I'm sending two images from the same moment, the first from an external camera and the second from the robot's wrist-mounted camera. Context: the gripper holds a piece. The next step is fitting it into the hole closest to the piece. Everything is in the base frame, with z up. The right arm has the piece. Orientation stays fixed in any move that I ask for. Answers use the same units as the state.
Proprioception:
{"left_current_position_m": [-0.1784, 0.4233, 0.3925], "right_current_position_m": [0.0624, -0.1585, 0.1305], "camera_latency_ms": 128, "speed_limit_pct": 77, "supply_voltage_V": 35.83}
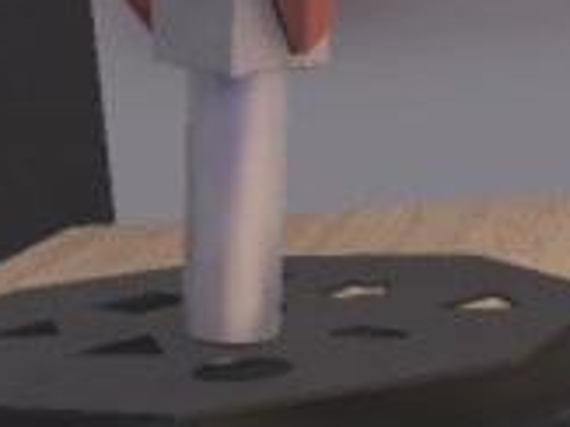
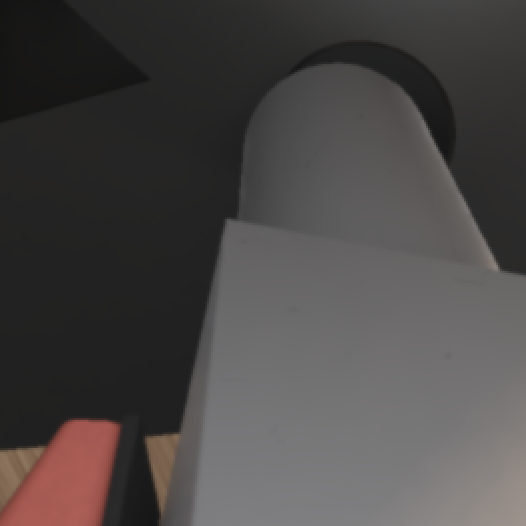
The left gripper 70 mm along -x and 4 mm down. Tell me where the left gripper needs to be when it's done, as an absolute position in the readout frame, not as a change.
[-0.2484, 0.4233, 0.3885]
